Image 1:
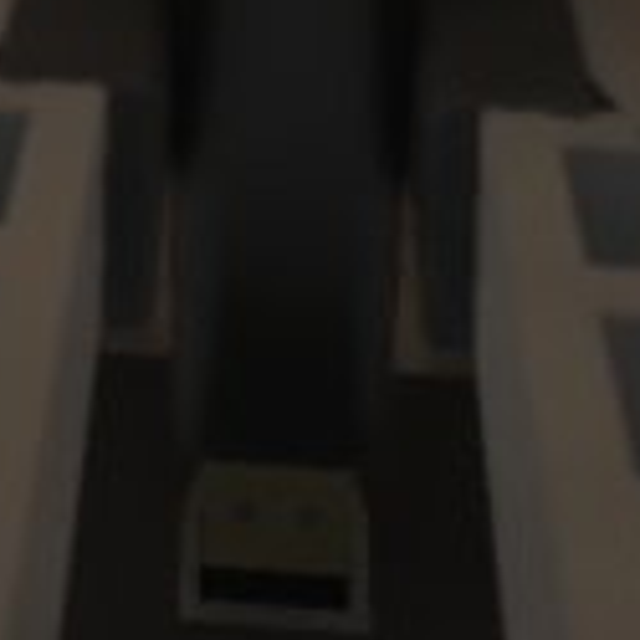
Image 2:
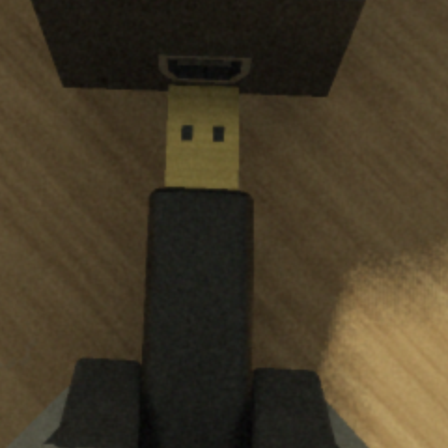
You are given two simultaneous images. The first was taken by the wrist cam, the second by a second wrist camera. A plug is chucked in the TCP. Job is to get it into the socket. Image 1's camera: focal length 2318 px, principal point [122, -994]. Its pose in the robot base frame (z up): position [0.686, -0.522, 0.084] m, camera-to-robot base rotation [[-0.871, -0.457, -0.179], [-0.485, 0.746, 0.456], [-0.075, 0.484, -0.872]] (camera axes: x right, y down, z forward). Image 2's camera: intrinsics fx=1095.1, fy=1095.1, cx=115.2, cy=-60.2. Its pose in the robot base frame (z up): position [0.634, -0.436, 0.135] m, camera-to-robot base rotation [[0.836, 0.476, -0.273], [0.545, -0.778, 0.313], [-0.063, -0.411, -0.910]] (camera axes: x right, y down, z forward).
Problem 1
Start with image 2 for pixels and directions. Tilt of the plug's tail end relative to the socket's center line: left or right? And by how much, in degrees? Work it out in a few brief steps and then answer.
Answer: Leading end at [203, 93]
30 mm back along its center line: [196, 367]
If it were straight, that would be at [196, 367]
The difference has a component of 0.0 px left
At about 9.49 px/mm, that's 0.0 / 9.49 = 0.0 mm
Its tail end leans asin(0.0 / 30) = 0° that way
So: 0 degrees
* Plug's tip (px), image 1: [276, 502]
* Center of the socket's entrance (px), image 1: [275, 531]
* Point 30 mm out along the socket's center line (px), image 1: [286, 203]
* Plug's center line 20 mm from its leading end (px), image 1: [283, 288]
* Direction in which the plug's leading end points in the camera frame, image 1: [0.01, 0.87, 0.48]
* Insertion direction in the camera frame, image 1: [0.01, 0.87, 0.48]
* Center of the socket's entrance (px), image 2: [204, 69]
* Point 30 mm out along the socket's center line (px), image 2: [197, 338]
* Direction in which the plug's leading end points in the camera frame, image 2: [0.06, -0.91, 0.41]
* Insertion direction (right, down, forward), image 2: [0.06, -0.91, 0.41]
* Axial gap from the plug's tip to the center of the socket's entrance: 2.9 mm
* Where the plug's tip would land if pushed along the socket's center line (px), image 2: [204, 69]
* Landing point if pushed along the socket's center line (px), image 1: [275, 531]
